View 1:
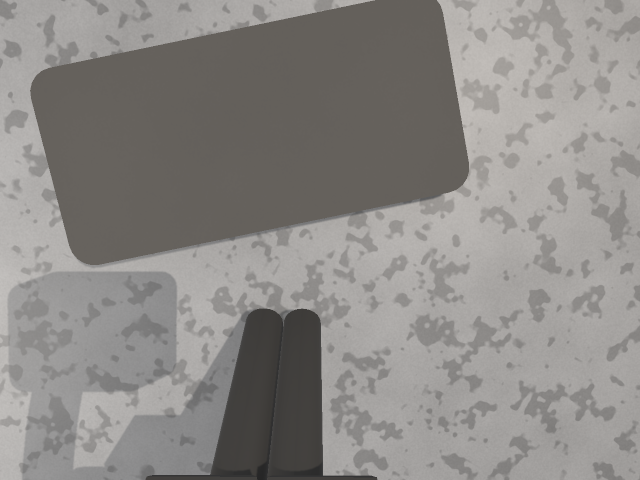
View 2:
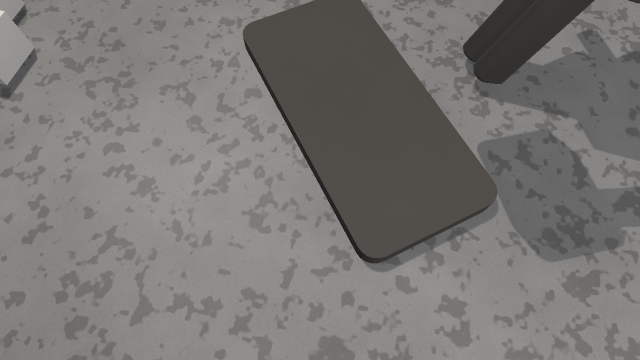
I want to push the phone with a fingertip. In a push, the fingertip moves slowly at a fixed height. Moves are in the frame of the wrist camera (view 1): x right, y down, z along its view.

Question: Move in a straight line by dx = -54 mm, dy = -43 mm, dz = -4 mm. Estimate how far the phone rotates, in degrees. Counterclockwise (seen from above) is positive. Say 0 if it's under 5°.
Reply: -19

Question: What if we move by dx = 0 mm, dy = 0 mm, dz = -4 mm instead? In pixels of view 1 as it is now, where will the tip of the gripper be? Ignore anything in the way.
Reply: [282, 330]

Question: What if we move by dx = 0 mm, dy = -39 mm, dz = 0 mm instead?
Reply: [283, 218]

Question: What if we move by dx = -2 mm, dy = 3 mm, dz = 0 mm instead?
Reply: [277, 336]
